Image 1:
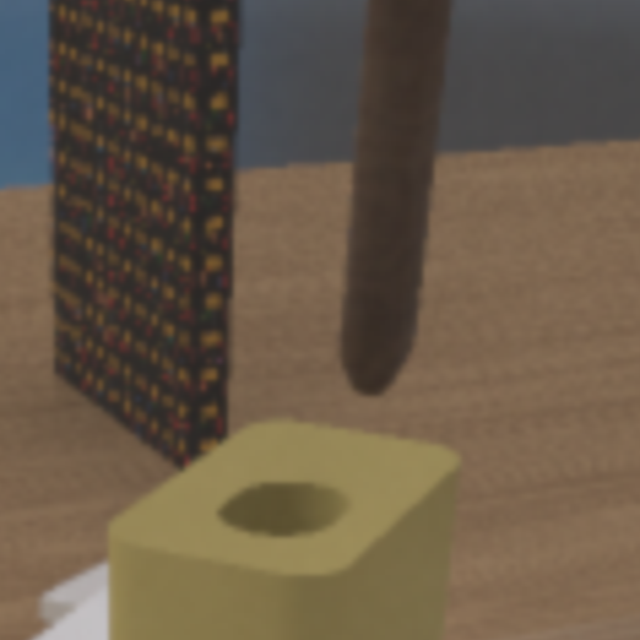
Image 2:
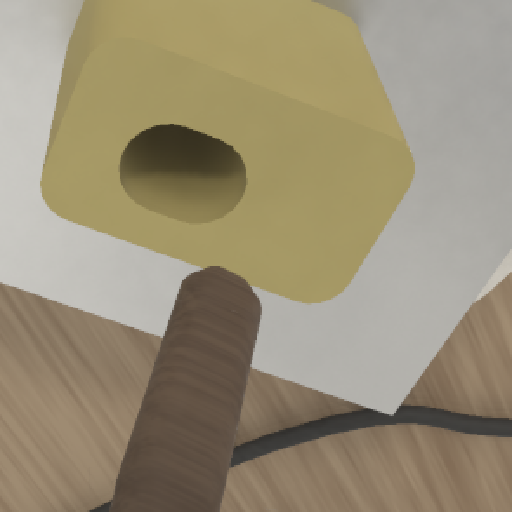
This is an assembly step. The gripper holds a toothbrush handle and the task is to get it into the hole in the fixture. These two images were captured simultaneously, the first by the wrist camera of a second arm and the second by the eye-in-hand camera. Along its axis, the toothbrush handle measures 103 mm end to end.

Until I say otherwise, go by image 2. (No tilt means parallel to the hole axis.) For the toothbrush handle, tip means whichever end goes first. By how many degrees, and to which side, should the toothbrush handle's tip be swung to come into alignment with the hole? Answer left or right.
11 degrees, left
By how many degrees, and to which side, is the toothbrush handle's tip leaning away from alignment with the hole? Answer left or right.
11 degrees, right
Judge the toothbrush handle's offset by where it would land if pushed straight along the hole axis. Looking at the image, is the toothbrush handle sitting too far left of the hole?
No
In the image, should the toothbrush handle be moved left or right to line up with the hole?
Left
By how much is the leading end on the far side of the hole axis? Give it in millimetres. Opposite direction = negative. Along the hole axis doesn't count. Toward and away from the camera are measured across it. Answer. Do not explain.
9.3
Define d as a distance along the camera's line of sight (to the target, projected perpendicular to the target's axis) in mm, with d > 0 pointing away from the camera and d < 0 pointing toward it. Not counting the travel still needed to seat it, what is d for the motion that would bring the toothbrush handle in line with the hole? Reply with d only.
-9.3
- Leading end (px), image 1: (373, 382)
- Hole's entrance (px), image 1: (285, 508)
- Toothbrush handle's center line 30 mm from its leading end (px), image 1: (401, 98)
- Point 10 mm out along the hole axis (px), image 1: (289, 417)
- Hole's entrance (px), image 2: (182, 175)
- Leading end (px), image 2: (225, 283)
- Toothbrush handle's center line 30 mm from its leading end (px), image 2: (183, 438)
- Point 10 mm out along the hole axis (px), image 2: (184, 212)
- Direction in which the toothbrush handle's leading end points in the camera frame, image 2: [0.25, -0.58, 0.78]
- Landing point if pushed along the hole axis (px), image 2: (220, 234)
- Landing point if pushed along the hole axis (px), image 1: (365, 494)
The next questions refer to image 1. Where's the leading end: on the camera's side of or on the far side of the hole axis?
Far side
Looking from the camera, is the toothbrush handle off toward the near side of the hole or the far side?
Far side
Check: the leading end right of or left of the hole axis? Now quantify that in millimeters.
Right, 8.7 mm
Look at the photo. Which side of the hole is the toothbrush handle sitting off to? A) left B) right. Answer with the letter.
B
